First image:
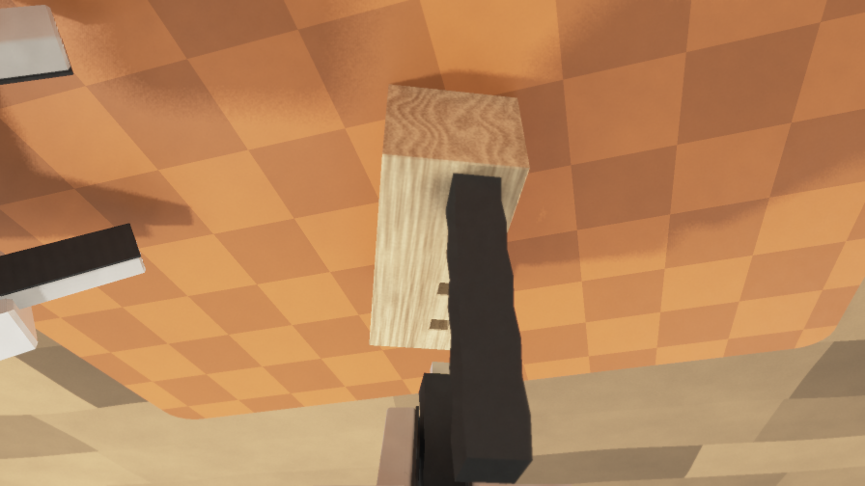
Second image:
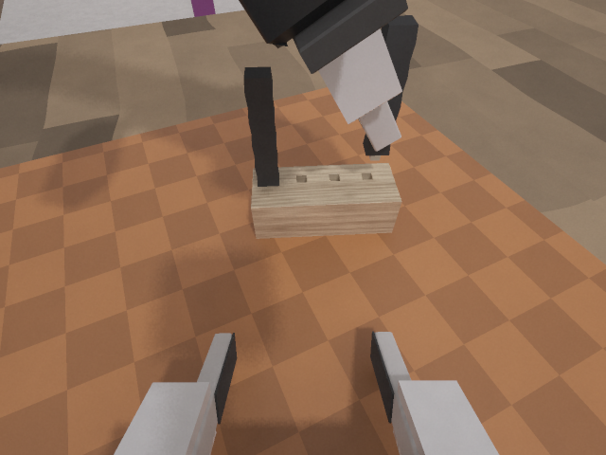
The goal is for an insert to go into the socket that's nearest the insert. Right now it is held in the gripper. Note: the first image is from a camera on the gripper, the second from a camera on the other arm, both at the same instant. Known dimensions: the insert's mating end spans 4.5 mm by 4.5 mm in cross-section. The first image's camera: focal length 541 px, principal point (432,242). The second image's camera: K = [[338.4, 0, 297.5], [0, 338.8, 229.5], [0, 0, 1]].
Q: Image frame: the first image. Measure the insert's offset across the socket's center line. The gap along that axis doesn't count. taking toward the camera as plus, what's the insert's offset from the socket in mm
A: -1.8 mm
